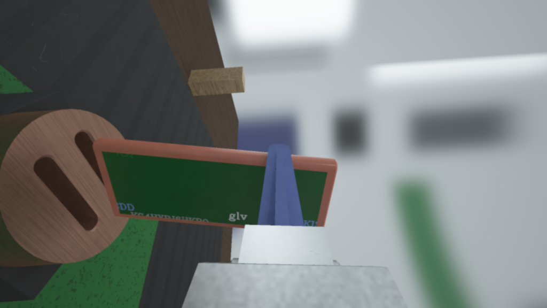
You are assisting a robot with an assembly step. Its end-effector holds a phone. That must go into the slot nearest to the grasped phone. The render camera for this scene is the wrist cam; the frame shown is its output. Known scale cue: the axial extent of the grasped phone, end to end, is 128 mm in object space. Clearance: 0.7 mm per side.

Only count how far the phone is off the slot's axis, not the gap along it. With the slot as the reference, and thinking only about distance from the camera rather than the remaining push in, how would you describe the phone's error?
Further from the camera than the target
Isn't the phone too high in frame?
Yes
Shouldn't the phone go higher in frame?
No
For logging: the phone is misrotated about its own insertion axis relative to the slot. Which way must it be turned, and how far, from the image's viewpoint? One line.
counterclockwise 9 degrees
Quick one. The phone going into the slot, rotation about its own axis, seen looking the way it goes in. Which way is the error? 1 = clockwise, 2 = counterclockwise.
1
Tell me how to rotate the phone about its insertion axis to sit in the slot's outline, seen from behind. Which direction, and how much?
Counterclockwise, 9 degrees
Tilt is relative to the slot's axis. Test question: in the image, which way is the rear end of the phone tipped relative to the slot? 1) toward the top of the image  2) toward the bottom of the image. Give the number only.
2
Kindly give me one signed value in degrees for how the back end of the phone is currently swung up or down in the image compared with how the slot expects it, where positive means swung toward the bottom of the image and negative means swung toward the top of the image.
+9°
